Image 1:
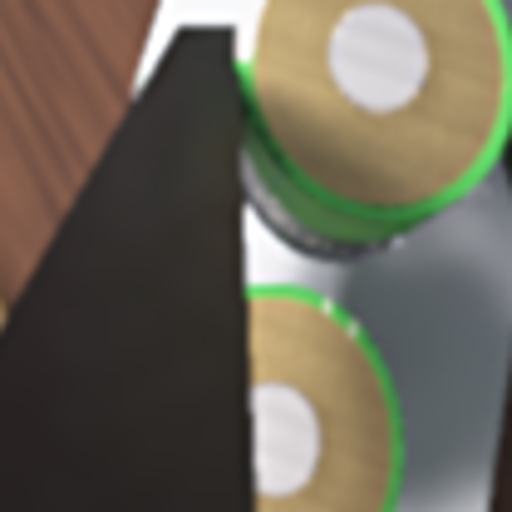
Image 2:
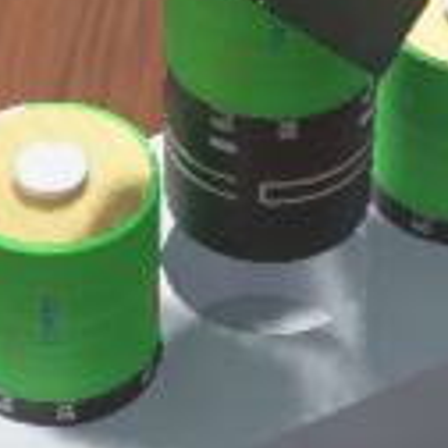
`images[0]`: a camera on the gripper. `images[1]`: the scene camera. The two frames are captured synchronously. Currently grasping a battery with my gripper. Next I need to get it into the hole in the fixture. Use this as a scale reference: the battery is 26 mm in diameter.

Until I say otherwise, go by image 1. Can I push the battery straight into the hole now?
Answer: Yes. It's lined up and straight, so guide it straight in.
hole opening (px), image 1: (333, 143)
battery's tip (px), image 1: (339, 130)
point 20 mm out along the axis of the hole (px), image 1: (345, 121)
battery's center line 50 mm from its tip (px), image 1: (378, 58)
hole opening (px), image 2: (265, 258)
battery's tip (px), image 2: (266, 192)
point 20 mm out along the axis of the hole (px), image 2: (269, 144)
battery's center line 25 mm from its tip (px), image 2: (272, 42)
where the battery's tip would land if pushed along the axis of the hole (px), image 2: (264, 258)
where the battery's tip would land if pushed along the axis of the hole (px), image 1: (332, 143)
